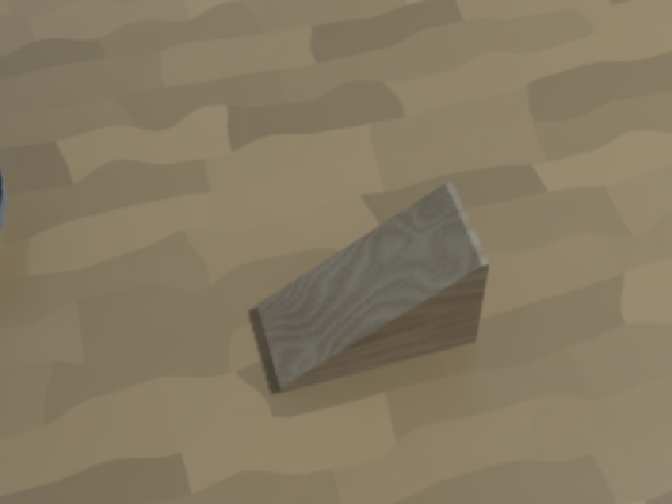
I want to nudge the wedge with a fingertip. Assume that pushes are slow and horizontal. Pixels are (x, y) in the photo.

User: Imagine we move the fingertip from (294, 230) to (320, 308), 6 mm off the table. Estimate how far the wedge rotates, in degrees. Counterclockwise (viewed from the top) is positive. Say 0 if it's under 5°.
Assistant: 30
